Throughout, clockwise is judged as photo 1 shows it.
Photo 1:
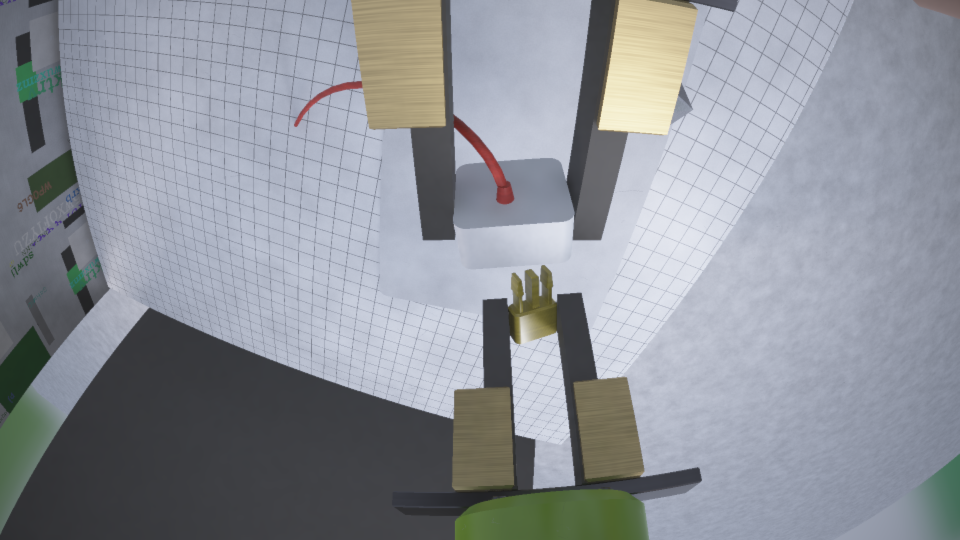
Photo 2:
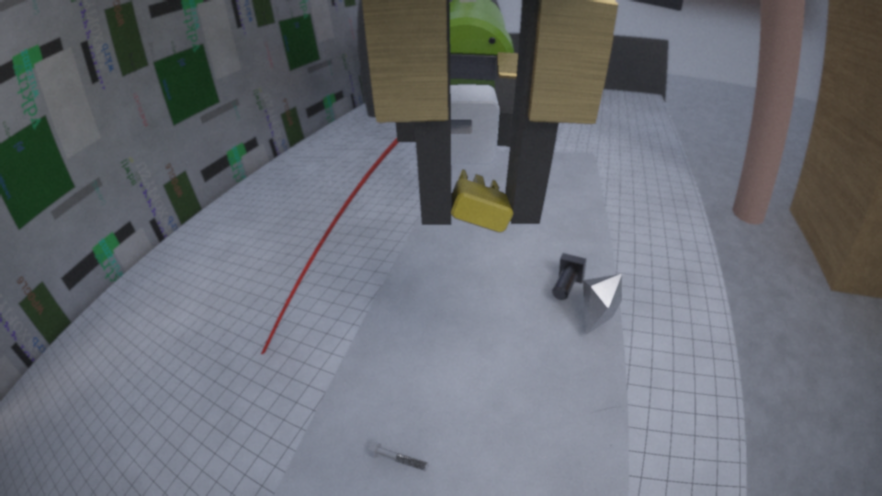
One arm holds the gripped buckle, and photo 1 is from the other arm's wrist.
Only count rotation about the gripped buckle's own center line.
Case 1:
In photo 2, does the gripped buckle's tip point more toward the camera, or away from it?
Away

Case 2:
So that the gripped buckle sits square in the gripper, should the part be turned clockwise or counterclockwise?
Clockwise
